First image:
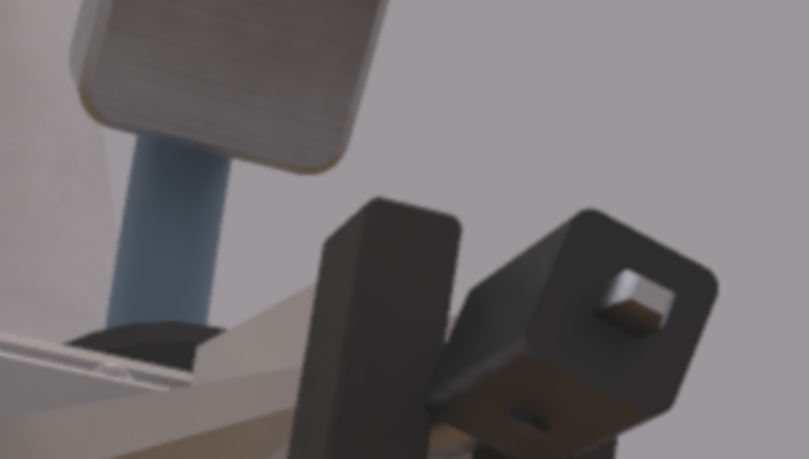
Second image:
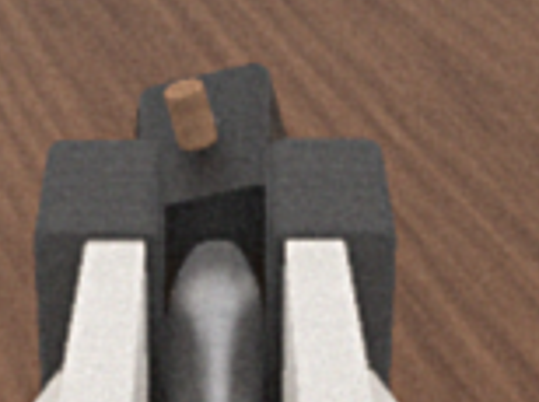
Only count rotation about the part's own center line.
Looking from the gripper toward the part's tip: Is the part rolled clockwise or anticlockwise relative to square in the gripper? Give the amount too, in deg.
Anticlockwise, 14.3°
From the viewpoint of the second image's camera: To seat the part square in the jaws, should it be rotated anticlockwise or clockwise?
Clockwise
